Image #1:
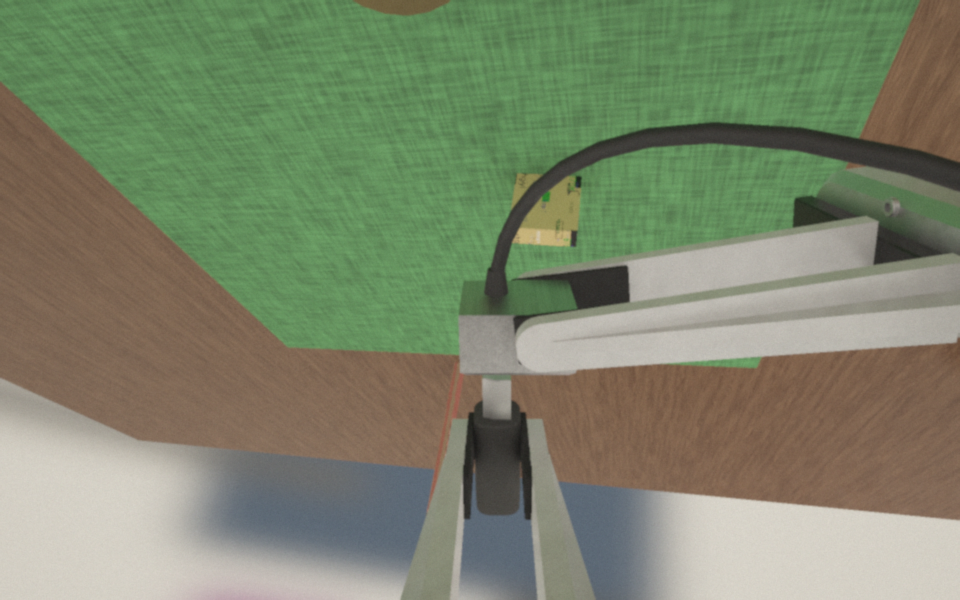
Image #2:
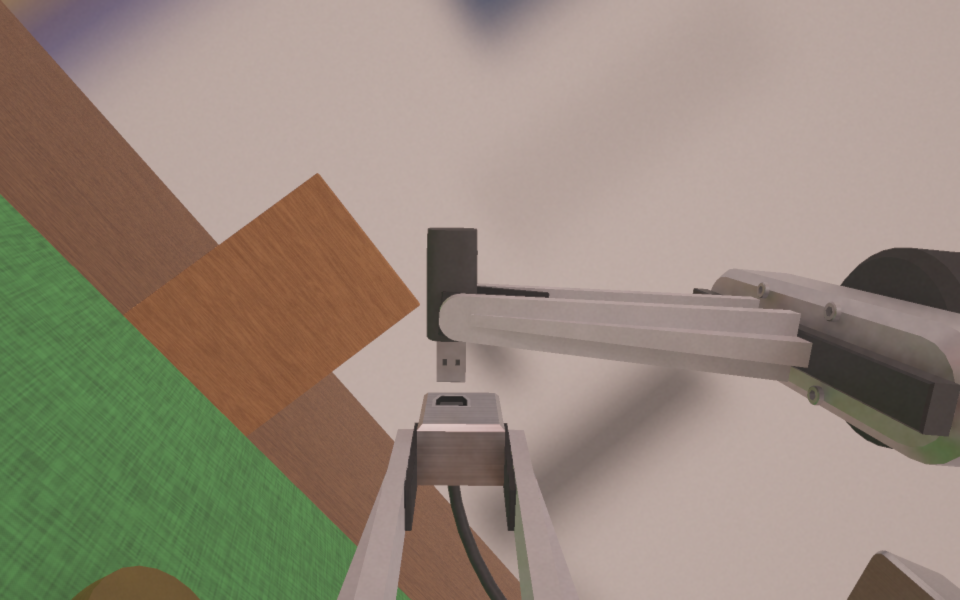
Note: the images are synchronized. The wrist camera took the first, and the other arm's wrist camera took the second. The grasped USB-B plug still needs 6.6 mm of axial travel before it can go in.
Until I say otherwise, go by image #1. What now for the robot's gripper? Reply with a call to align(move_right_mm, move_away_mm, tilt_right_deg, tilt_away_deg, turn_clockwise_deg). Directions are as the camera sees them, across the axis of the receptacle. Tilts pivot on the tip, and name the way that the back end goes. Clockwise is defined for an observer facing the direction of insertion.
align(0.0, -0.2, 0, 0, 0)
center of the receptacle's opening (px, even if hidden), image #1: [496, 350]
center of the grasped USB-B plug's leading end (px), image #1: [496, 372]
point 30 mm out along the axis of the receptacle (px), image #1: [496, 447]
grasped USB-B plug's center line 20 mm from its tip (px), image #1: [497, 436]
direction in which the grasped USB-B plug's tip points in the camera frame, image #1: [-0.02, -0.92, -0.38]
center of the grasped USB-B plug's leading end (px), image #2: [451, 378]
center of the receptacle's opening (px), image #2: [451, 400]
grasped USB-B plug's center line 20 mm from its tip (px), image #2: [451, 308]
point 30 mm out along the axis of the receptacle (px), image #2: [452, 295]
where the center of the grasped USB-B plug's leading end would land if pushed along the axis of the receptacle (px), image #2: [451, 400]
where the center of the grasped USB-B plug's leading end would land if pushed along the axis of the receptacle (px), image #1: [496, 350]
